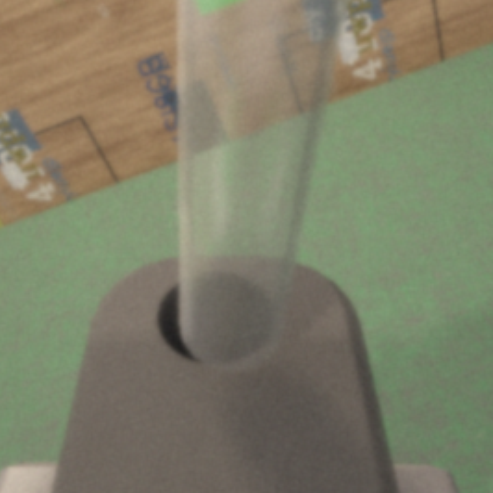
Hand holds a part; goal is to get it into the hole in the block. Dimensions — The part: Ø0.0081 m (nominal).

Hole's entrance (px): (215, 314)
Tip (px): (231, 323)
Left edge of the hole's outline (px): (157, 314)
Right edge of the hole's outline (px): (274, 314)
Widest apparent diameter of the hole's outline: 117 px
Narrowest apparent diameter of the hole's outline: 92 px
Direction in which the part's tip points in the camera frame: [-0.04, 0.75, 0.66]
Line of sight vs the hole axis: 41°
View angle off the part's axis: 32°
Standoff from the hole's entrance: 3 mm
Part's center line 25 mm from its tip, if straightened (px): (234, 35)
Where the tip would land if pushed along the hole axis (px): (231, 350)
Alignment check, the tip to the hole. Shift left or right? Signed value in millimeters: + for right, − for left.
-1
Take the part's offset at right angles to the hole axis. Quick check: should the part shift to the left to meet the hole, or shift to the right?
It should shift to the left.
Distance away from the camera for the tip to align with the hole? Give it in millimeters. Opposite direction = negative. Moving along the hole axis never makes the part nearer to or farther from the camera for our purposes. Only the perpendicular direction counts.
4
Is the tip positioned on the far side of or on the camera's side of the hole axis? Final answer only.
Camera's side
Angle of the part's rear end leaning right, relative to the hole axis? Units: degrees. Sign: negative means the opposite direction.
2
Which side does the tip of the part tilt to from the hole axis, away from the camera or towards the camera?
Away
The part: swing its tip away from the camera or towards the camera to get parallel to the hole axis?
Towards
